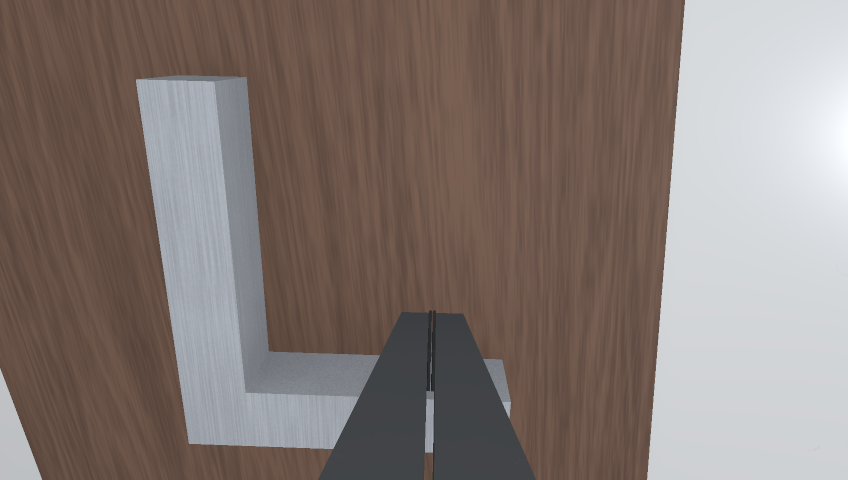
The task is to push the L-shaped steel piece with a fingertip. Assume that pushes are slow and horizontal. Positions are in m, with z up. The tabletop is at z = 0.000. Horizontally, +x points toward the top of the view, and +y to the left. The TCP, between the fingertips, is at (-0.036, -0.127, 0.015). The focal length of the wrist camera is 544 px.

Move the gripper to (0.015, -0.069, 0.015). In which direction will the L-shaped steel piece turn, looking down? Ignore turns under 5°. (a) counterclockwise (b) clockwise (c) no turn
a

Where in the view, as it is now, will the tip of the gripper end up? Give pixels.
(188, 135)

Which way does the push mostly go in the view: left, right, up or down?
left

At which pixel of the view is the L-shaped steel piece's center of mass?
(289, 326)
